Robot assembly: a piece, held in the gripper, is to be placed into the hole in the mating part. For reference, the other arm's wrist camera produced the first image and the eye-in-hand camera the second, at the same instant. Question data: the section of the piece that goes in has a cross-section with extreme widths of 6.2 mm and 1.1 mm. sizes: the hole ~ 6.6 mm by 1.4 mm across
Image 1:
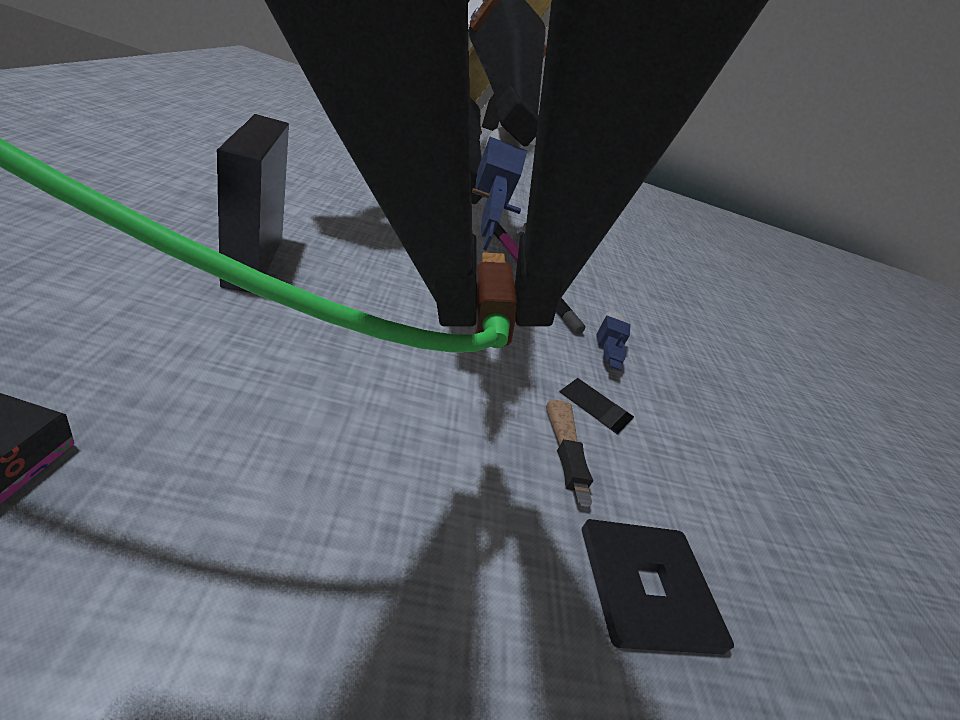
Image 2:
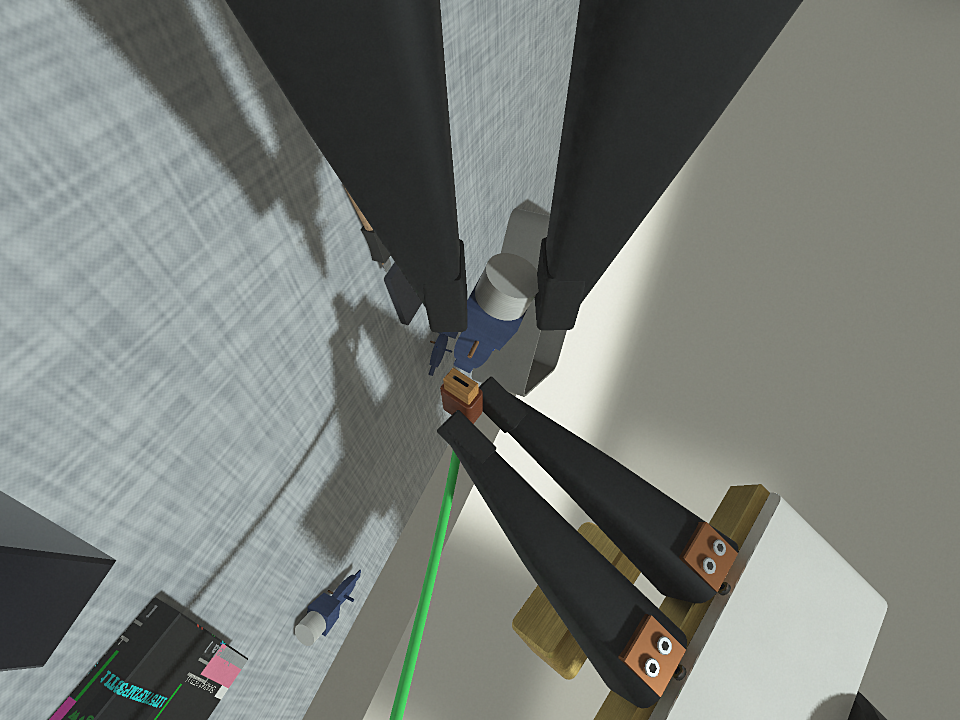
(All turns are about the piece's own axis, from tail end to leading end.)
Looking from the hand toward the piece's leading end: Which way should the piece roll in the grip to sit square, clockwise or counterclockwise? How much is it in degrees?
counterclockwise, 23.3°
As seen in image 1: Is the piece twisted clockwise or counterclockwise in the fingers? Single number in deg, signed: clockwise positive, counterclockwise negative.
-23.3
